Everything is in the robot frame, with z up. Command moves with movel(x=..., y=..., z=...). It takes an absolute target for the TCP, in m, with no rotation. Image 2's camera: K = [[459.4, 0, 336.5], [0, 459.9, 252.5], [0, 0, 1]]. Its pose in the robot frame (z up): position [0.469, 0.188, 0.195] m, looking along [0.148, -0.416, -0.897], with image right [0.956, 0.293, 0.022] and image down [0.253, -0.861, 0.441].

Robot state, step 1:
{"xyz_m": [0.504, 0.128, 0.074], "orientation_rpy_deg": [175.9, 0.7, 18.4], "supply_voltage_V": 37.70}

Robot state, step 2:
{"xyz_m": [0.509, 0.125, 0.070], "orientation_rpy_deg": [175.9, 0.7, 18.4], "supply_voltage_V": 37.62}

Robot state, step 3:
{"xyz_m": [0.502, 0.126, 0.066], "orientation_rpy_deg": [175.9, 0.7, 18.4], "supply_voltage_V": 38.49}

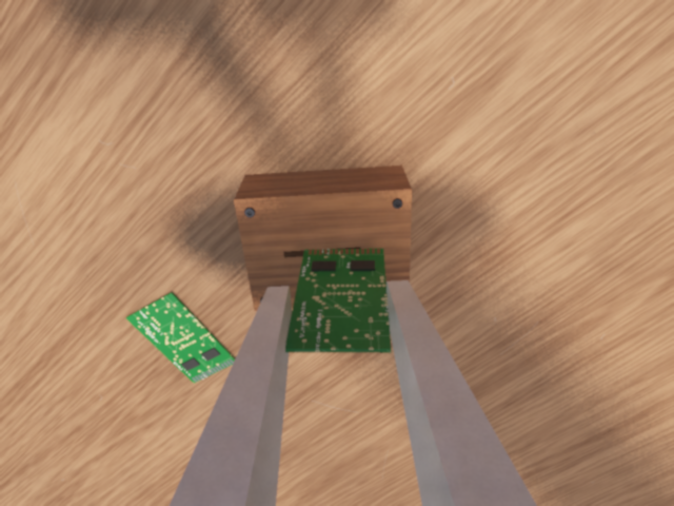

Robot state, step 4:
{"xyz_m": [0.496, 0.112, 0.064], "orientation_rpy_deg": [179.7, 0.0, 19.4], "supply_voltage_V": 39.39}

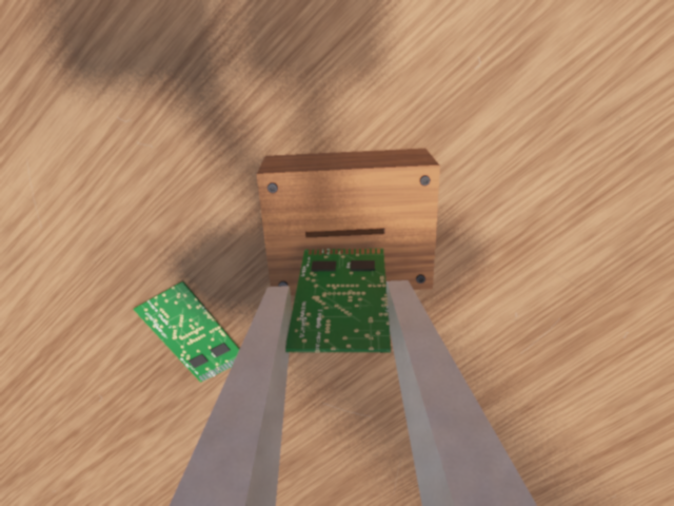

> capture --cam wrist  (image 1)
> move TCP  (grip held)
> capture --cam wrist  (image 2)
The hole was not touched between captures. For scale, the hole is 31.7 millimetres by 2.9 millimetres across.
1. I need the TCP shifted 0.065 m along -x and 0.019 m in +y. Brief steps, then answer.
Now at [0.496, 0.112, 0.064]
Move by [-0.065, 0.019, 0.000]
x: 0.496 - 0.065 = 0.431
y: 0.112 + 0.019 = 0.131
z: 0.064 + 0.000 = 0.064
Answer: movel(x=0.431, y=0.131, z=0.064)
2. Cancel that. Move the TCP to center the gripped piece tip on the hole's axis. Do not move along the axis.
movel(x=0.496, y=0.116, z=0.064)
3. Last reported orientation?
[179.7, 0.0, 19.4]
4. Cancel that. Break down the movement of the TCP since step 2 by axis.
[-0.013, -0.013, -0.006]
